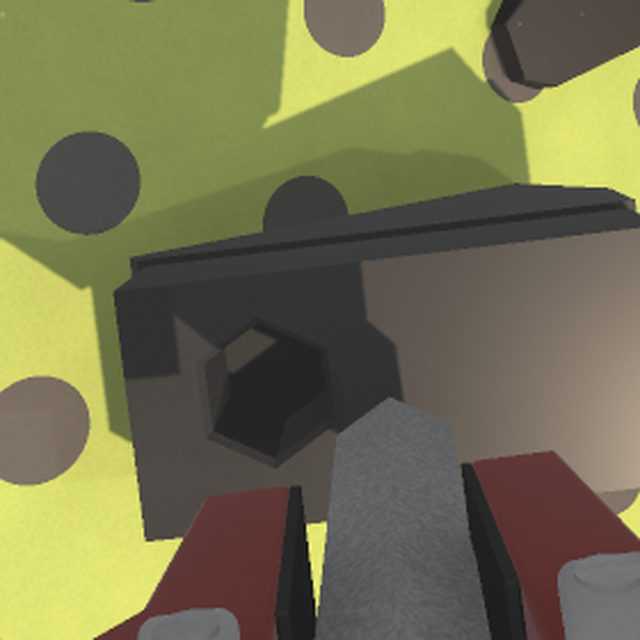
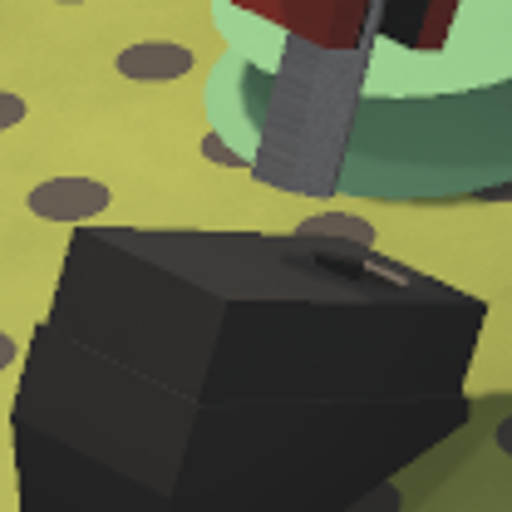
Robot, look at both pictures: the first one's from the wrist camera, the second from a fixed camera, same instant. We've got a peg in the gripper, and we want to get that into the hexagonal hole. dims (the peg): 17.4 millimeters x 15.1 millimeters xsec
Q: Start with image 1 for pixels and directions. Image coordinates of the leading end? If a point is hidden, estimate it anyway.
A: (397, 461)
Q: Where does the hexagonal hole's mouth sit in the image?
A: (265, 392)
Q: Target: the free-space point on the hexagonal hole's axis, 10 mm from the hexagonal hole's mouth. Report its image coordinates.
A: (256, 416)
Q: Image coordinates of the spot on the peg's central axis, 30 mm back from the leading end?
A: (403, 590)
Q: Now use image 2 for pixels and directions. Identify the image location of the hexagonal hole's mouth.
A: (357, 269)
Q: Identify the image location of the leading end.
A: (292, 186)
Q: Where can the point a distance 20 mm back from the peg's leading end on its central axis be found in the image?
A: (319, 82)
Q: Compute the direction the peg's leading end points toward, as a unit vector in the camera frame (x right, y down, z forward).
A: [-0.27, 0.93, 0.24]
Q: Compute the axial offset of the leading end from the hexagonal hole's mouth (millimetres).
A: 13.7 mm
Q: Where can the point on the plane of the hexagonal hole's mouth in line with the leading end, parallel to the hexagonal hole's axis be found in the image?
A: (271, 255)
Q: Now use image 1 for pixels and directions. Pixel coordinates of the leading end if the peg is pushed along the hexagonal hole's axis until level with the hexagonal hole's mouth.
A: (396, 424)
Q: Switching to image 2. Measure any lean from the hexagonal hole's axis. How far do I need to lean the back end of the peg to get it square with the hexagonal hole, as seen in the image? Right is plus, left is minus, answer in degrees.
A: 2°
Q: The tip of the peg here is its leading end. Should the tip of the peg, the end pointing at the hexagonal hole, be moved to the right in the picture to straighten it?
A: No
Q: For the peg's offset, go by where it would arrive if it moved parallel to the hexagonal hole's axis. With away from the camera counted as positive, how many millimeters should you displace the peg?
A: 11.1 mm
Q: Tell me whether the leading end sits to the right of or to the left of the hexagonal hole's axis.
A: left
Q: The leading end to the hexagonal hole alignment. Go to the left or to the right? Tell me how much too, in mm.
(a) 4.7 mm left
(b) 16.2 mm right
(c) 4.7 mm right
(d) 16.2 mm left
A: b
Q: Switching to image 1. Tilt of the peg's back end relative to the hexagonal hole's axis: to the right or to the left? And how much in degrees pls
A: right, 1°
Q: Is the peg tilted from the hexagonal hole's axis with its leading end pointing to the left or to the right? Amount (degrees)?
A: left, 1°
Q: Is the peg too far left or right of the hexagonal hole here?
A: right
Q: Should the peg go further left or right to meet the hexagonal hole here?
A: left
